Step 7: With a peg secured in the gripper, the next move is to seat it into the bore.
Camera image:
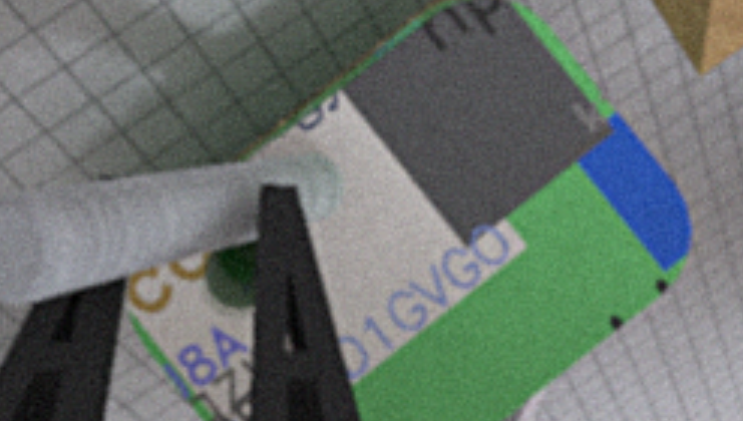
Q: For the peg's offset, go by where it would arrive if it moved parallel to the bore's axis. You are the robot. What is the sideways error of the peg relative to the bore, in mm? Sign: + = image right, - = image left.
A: +12 mm

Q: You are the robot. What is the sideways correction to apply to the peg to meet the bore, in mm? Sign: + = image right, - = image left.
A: -12 mm

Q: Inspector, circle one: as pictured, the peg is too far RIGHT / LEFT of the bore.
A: Right

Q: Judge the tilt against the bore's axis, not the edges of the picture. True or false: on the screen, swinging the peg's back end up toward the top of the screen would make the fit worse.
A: True

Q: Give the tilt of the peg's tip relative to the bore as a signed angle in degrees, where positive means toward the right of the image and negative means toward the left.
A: +19°

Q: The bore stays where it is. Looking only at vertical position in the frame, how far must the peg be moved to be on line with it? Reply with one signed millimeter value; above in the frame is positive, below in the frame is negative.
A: -14 mm
